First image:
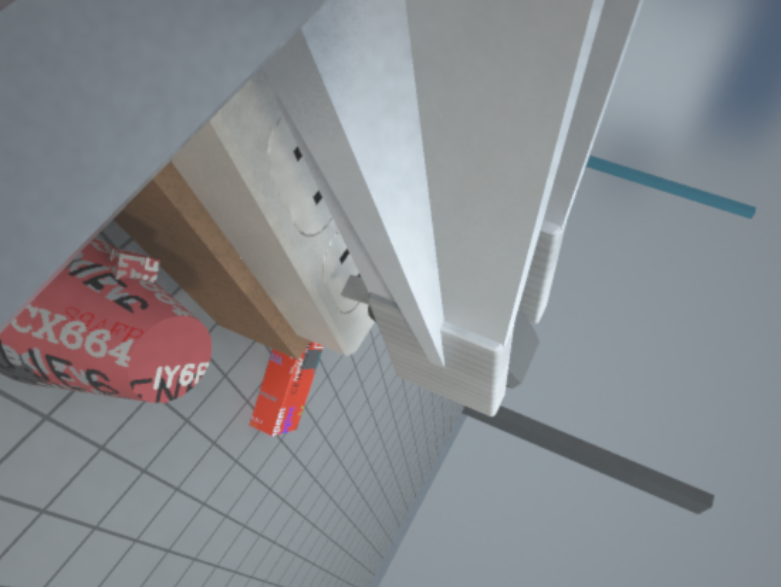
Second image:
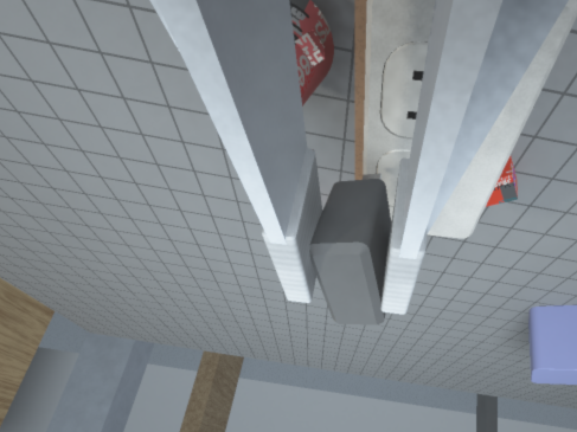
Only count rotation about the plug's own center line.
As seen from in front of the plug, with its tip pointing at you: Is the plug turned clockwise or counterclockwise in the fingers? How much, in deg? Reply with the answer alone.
clockwise, 14°

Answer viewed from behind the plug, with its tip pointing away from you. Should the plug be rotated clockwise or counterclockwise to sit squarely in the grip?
clockwise

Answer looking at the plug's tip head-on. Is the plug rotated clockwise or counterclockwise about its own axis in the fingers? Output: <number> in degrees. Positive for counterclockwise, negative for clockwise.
-14

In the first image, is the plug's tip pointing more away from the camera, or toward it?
away
